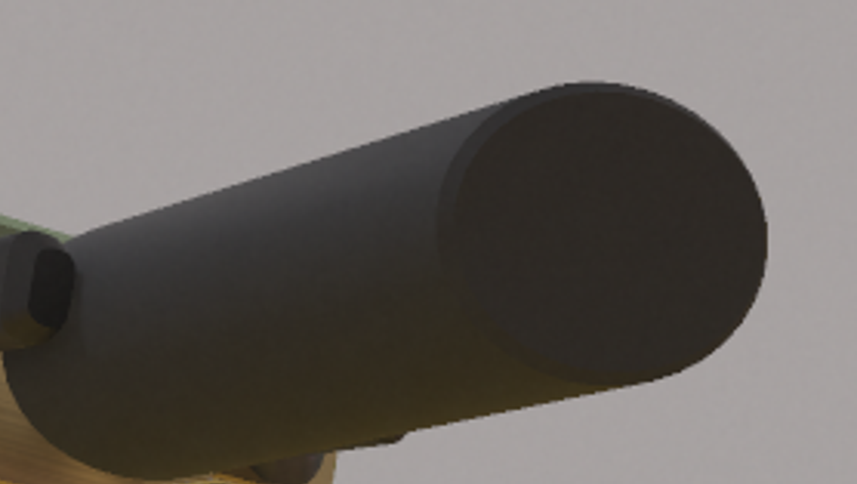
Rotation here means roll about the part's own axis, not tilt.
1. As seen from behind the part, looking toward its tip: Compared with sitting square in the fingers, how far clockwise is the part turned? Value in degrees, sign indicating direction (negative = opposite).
17.2
